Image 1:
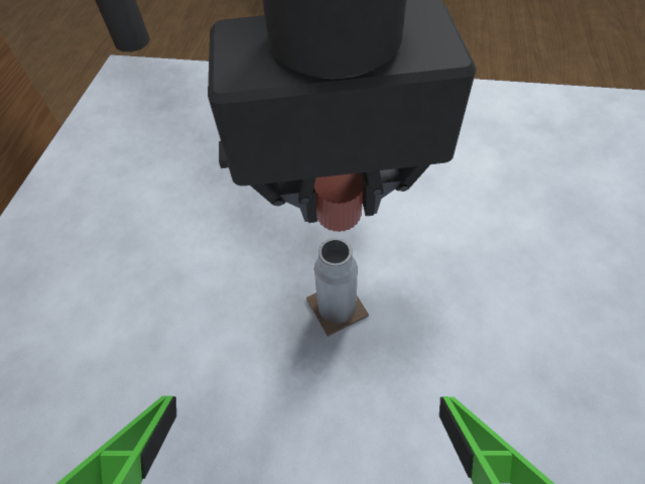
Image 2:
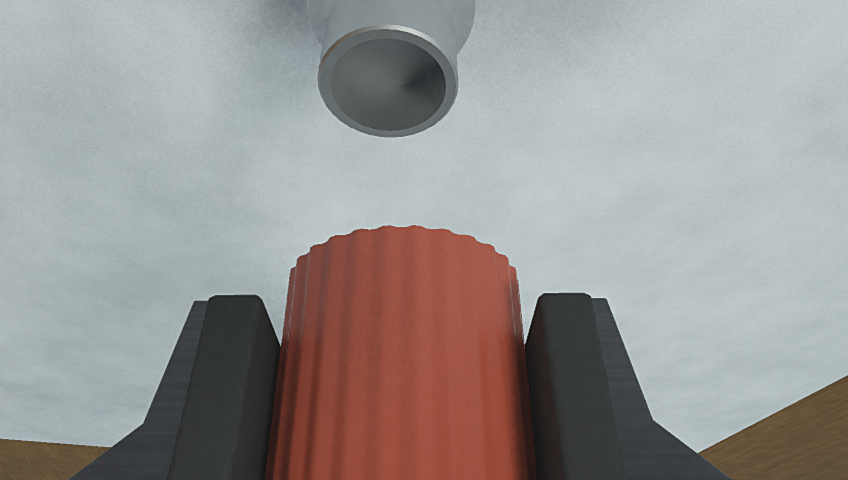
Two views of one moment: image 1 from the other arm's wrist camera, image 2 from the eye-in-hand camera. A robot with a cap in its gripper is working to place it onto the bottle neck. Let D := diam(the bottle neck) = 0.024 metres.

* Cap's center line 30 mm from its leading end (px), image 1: (338,183)
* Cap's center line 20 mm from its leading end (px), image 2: (402,446)

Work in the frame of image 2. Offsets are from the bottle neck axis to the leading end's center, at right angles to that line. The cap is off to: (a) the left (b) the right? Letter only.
b

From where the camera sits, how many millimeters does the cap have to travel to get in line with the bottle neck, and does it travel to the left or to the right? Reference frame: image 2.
3 mm, to the left
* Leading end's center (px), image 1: (338,212)
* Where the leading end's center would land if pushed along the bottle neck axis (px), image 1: (339,248)

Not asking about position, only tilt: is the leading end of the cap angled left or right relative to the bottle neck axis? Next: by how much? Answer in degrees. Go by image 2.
0°
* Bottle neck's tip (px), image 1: (335,251)
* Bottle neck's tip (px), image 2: (388,88)

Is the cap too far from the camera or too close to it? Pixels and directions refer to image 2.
Too close to the camera, by 2 mm.
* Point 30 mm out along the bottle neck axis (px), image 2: (382,226)
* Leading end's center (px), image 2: (404,288)
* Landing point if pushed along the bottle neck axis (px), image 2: (407,78)
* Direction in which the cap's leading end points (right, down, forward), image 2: [-0.01, -0.85, 0.53]

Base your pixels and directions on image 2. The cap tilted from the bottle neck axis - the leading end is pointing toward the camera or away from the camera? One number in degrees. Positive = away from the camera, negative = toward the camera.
-4

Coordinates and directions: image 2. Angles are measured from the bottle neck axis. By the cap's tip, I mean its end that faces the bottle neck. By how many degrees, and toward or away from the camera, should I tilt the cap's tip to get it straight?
4 degrees, away from the camera.
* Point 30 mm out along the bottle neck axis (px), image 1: (334,226)

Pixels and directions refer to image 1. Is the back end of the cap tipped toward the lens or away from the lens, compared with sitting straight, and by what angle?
Toward the lens, 4°

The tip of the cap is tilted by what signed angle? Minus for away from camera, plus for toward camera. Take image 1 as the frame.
-4°
